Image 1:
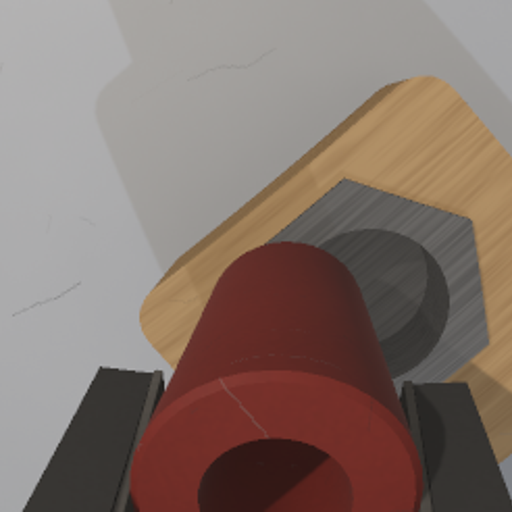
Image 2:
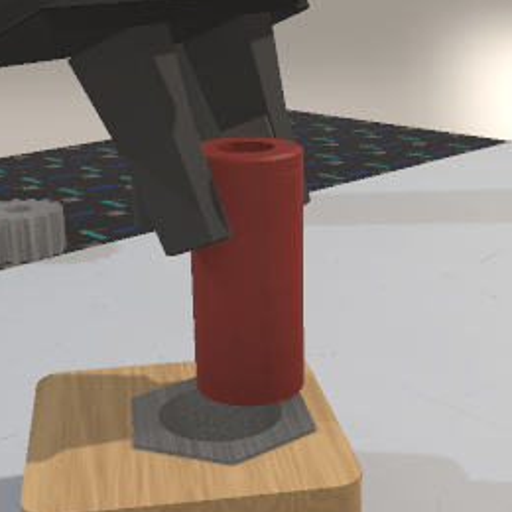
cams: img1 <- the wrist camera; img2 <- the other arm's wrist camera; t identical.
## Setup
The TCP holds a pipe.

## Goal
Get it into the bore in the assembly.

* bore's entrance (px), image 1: [367, 309]
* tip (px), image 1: [286, 315]
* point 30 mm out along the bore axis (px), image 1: [388, 368]
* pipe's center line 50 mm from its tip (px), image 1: [279, 443]
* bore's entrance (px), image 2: [220, 412]
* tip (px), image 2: [250, 382]
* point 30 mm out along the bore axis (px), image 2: [216, 300]
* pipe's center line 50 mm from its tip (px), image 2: [245, 197]
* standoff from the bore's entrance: 2 mm
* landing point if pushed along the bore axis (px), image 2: [250, 389]
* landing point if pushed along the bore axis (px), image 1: [286, 312]
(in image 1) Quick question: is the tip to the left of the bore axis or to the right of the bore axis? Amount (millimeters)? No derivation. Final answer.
left, 15 mm
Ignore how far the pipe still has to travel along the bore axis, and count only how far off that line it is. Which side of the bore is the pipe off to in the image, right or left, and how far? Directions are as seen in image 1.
Left, 15 mm
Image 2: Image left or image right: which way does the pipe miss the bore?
Image right
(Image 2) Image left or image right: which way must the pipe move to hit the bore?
Image left
